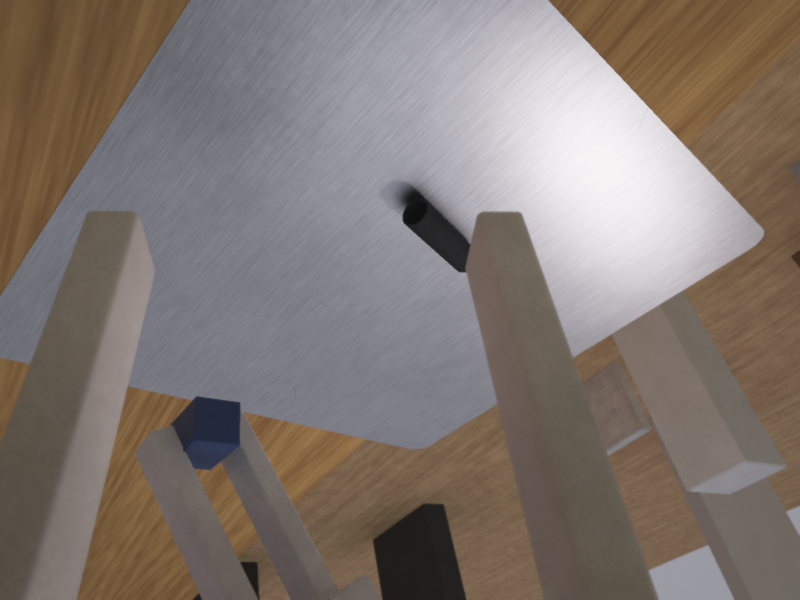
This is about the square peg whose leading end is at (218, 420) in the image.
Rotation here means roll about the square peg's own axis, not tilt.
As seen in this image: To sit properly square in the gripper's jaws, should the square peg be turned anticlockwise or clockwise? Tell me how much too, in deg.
Anticlockwise, 26°

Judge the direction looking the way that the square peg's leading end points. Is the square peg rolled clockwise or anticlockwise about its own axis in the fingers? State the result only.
Anticlockwise

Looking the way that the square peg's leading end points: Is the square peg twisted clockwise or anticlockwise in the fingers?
Anticlockwise

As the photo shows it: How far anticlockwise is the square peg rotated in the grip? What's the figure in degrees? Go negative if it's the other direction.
-26
